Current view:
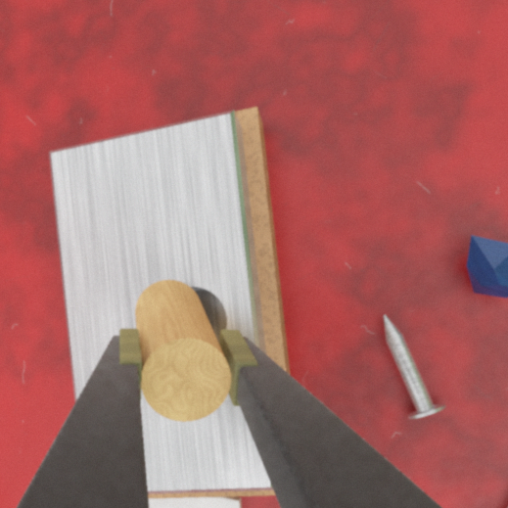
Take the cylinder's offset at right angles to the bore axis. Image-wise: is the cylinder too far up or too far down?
Too far up

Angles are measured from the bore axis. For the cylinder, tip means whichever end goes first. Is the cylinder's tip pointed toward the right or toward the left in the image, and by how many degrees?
Toward the left, 16°

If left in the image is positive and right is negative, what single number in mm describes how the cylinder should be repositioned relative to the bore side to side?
-6.5 mm

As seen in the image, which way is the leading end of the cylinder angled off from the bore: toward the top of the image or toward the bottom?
top
